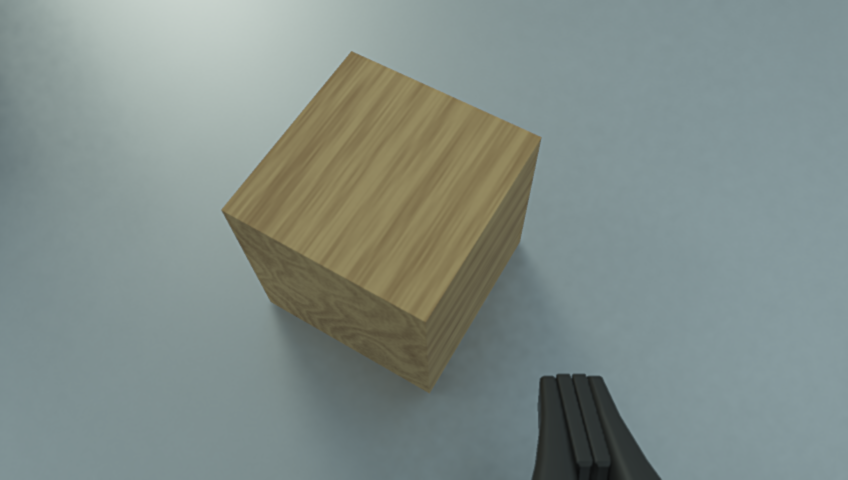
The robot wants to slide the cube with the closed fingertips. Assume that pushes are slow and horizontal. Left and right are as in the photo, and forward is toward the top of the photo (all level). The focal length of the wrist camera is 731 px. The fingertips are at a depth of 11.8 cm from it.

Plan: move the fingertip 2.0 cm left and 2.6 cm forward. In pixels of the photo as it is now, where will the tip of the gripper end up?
(443, 244)

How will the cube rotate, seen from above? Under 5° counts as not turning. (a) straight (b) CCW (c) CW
a
